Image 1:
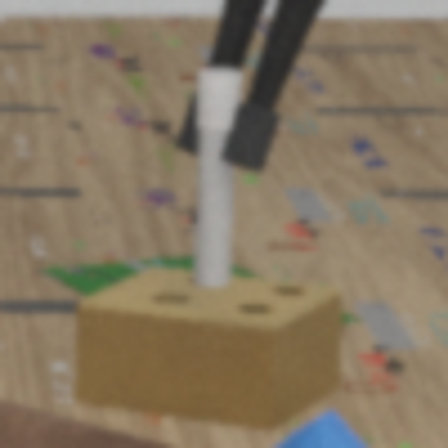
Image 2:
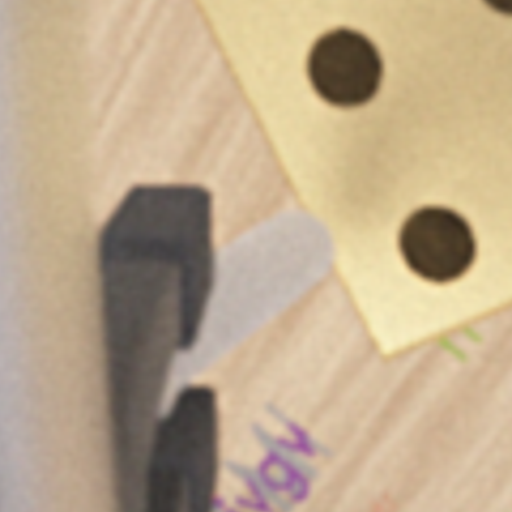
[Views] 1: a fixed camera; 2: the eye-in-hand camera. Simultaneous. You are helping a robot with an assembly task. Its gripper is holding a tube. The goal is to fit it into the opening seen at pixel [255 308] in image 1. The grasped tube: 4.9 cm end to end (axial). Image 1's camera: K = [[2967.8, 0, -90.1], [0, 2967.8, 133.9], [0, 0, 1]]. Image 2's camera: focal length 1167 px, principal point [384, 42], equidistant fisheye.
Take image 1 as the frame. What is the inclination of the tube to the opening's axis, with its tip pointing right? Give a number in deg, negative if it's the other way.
-0.8
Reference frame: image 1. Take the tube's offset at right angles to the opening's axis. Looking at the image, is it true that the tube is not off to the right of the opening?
Yes
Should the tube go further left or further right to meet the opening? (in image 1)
right
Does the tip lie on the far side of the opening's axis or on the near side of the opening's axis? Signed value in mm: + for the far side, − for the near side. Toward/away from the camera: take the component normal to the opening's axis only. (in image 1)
-7
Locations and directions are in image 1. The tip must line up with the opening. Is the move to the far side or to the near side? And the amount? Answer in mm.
7 mm to the far side
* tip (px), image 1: [211, 284]
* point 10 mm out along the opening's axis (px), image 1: [257, 266]
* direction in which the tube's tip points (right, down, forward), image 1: [-0.02, 0.99, 0.16]
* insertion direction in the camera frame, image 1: [0.00, 0.98, 0.17]
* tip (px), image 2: [301, 245]
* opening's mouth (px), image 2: [437, 244]
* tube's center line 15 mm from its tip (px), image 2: [240, 287]
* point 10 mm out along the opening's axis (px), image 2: [407, 271]
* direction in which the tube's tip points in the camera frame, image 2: [0.31, -0.10, 0.94]
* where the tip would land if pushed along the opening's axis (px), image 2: [327, 228]
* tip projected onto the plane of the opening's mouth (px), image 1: [210, 314]
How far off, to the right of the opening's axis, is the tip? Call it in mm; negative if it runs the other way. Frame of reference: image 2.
-13
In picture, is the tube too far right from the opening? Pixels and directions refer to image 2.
No
